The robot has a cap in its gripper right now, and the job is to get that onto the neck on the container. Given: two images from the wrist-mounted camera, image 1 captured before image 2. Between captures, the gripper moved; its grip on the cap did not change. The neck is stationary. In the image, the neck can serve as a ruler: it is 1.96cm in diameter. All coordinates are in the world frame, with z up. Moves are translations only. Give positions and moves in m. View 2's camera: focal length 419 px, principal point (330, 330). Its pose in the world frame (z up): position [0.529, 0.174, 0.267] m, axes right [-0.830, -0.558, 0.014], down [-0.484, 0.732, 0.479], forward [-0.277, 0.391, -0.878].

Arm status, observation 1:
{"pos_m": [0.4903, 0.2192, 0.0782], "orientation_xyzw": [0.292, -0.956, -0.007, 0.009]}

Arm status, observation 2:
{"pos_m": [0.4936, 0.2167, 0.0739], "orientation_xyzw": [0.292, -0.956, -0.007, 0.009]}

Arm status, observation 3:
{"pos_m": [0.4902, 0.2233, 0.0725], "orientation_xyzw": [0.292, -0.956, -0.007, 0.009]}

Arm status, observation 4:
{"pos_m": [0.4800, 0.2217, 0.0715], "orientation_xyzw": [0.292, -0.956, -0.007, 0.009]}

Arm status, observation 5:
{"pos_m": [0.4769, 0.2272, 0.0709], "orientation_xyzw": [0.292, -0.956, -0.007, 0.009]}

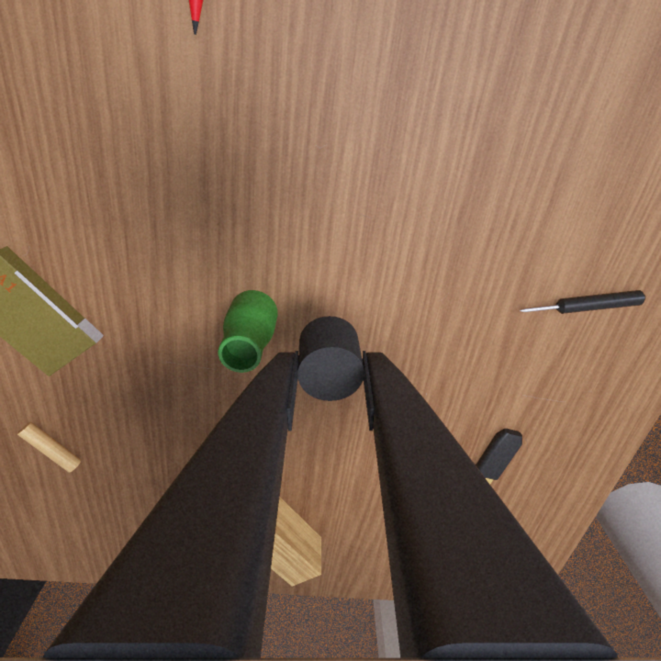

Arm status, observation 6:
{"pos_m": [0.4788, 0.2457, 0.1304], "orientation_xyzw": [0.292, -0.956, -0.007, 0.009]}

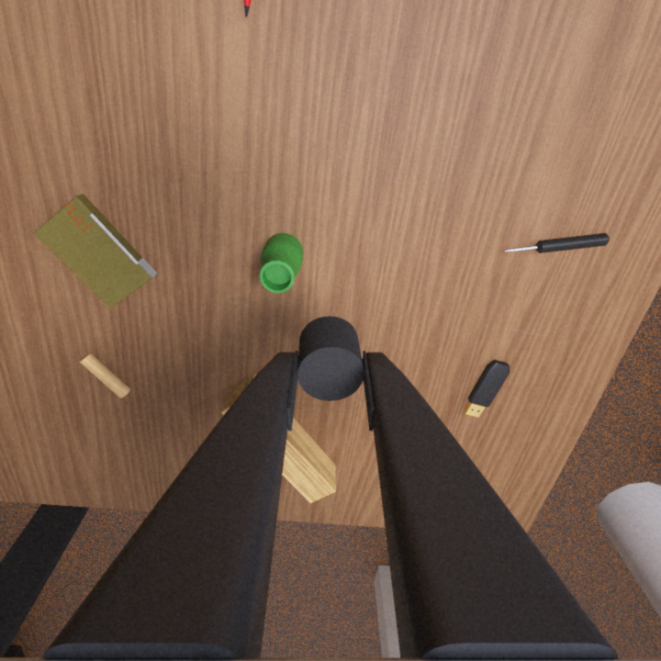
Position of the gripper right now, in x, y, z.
[0.4788, 0.2457, 0.1304]

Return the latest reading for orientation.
[0.292, -0.956, -0.007, 0.009]

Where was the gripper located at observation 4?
[0.4800, 0.2217, 0.0715]

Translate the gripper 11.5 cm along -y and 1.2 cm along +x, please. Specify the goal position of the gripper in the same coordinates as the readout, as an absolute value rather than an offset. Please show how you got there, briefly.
Now at [0.4788, 0.2457, 0.1304]
Move by [0.0120, -0.1150, 0.0000]
x: 0.4788 + 0.0120 = 0.4908
y: 0.2457 - 0.1150 = 0.1307
z: 0.1304 + 0.0000 = 0.1304
=> [0.4908, 0.1307, 0.1304]
